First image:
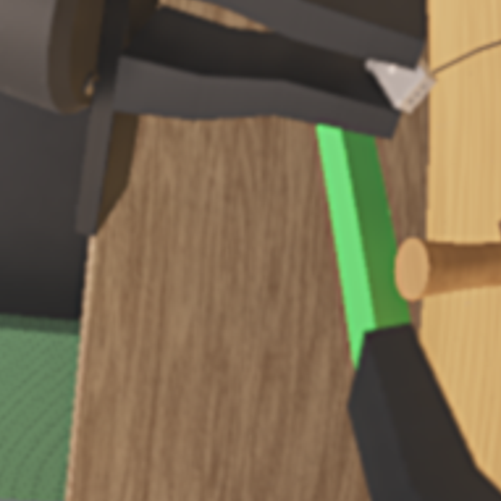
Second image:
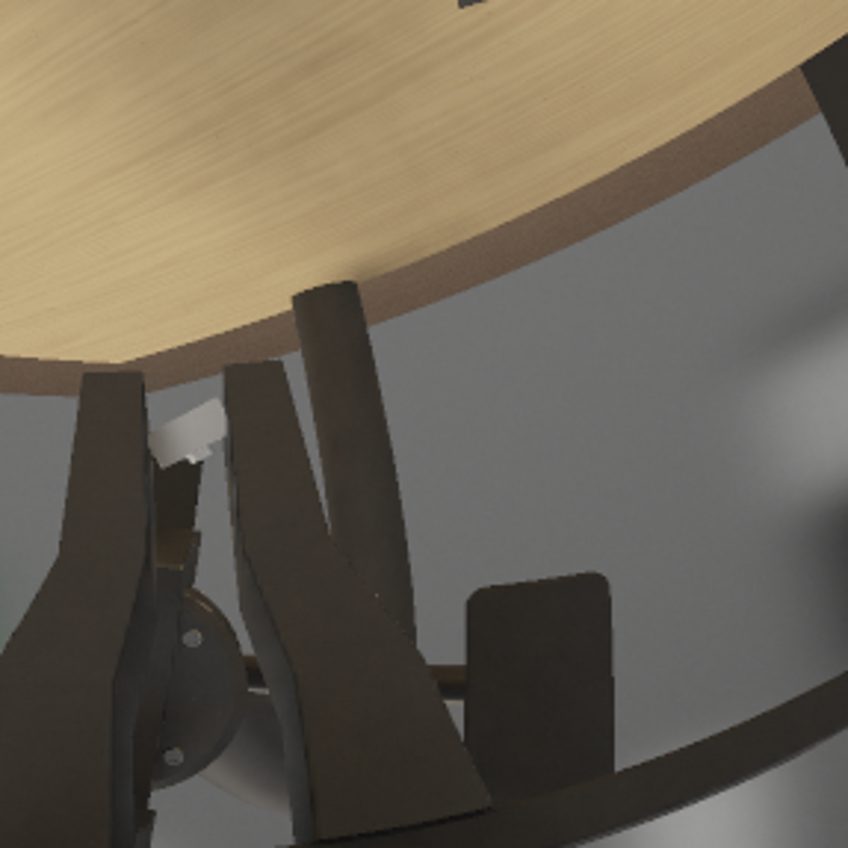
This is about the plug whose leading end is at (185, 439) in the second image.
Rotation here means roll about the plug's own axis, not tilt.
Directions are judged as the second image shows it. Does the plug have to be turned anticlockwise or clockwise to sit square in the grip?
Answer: Clockwise

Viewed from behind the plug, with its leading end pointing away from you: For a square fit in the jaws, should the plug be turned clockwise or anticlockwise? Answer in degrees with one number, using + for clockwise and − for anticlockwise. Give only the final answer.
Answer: 26

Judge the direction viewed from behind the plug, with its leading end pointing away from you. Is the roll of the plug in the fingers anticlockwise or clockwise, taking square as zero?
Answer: Anticlockwise
